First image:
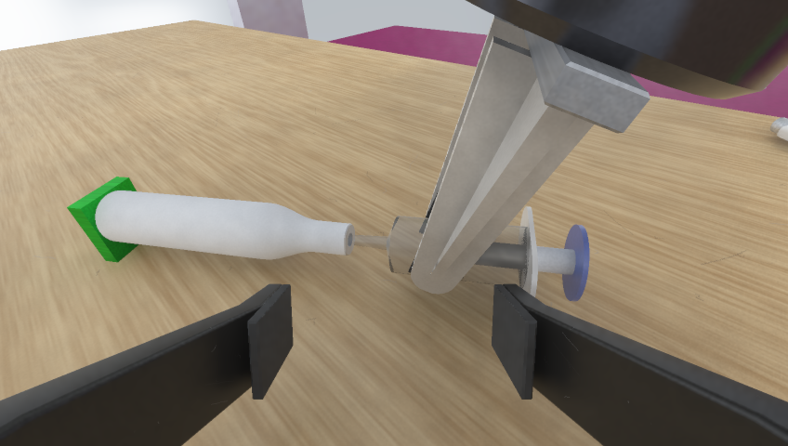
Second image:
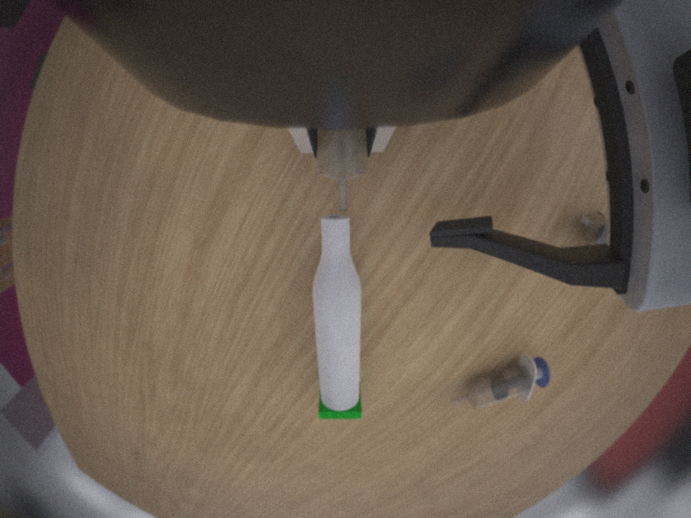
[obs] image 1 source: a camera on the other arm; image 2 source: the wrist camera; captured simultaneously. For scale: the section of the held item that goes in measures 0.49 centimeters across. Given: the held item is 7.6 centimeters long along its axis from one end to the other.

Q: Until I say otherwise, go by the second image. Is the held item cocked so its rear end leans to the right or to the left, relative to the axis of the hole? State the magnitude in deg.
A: 0 degrees
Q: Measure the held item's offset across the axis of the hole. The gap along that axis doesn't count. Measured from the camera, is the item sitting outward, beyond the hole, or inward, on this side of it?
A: Inward
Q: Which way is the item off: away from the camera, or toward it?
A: toward
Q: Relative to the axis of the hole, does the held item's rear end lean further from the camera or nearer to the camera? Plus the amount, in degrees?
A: 0 degrees
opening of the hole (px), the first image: x=350, y=239
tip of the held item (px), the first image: x=355, y=240
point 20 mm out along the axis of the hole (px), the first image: x=401, y=244
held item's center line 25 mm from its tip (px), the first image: x=421, y=246
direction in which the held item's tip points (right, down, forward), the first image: [-0.97, -0.09, 0.21]
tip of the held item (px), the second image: x=342, y=209
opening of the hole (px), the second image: x=335, y=216
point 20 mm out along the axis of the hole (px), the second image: x=334, y=170
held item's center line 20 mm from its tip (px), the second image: x=342, y=162
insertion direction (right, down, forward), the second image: [0.01, 0.94, 0.33]
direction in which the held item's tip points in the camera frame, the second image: [0.01, 0.94, 0.33]
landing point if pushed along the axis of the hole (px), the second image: x=342, y=217
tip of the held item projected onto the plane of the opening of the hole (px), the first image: x=346, y=239
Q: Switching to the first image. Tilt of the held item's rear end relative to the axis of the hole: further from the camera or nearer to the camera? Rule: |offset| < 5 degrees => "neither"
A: neither
